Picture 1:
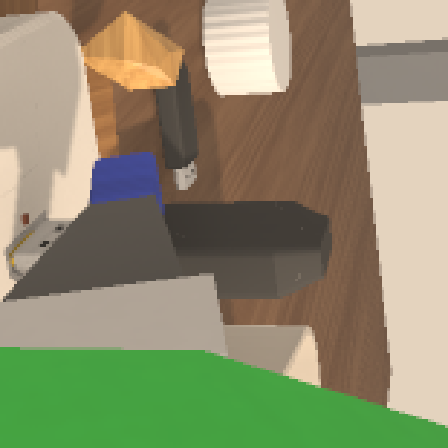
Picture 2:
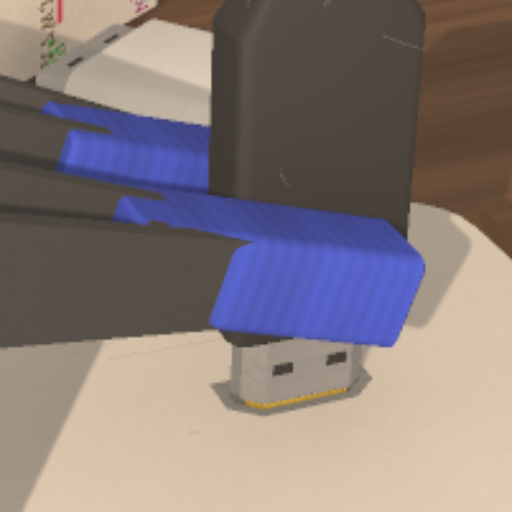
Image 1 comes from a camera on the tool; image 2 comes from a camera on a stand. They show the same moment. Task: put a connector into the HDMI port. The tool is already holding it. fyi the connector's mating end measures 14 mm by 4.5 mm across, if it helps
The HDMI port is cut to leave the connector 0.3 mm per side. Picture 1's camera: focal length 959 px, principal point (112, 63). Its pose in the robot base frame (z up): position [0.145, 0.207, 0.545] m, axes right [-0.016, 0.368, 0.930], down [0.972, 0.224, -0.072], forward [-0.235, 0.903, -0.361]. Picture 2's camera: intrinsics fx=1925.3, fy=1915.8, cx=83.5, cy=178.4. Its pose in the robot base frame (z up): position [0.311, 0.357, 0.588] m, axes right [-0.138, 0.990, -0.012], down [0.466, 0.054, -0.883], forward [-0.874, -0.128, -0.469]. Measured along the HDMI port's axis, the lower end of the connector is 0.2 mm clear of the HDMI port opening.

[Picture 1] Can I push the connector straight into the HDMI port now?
Yes. It's lined up and straight, so slide it straight in.
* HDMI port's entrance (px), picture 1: (30, 248)
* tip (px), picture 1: (31, 248)
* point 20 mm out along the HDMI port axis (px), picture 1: (141, 248)
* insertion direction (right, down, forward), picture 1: [-0.93, 0.07, 0.36]
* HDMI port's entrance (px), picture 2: (296, 387)
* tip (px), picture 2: (298, 386)
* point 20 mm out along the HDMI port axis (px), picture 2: (303, 225)
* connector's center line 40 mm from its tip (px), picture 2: (317, 45)
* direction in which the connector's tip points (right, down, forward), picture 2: [0.01, 0.88, 0.47]
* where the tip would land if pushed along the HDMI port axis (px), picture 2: (298, 387)
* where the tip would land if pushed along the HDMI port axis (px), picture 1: (30, 248)
